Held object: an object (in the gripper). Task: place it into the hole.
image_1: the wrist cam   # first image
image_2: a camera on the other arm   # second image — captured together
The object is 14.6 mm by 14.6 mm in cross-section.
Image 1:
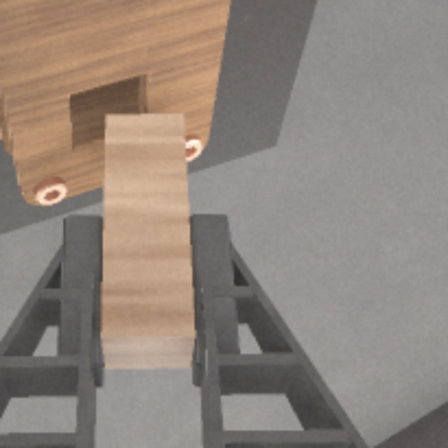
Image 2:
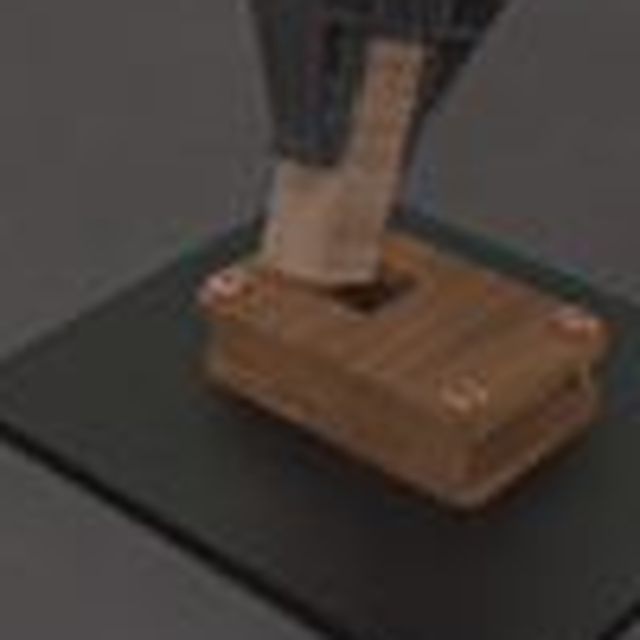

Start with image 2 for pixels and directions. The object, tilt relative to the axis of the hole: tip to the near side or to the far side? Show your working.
If it were straight, the object would be seen about 59° from end-on
It's seen about 77° from end-on
Its tail end leans 77 - 59 = 18° to the far side, so its tip points to the near side
Answer: Near side
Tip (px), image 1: [144, 137]
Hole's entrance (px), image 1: [109, 112]
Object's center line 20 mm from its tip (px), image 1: [146, 226]
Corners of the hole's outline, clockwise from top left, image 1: [69, 96], [148, 73], [145, 126], [74, 148]
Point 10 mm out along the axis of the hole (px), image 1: [129, 151]
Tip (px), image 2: [315, 270]
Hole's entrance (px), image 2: [365, 284]
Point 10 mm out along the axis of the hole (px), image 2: [364, 237]
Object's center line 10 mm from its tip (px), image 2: [326, 218]
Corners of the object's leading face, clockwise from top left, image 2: [259, 261], [310, 257], [371, 280], [321, 285]
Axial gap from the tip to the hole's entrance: 3.2 mm
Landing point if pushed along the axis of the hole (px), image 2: [316, 285]
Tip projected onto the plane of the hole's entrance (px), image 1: [138, 125]
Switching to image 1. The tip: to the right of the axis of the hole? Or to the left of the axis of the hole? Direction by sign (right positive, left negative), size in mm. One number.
+3.8
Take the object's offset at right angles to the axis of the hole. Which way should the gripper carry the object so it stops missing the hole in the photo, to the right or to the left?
It should carry it to the left.
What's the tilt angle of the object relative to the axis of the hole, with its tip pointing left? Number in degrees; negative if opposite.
-21
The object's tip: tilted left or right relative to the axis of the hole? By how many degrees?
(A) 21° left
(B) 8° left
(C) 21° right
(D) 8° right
C
